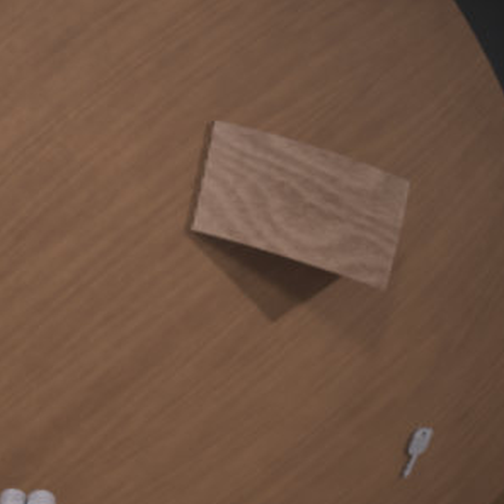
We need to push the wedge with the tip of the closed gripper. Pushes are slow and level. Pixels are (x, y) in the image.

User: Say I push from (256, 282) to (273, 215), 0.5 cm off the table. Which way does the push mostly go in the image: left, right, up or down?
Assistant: up

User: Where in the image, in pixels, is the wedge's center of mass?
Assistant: (320, 210)

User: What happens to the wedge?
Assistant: It slides, and turns clockwise by about 25° (seen from above).
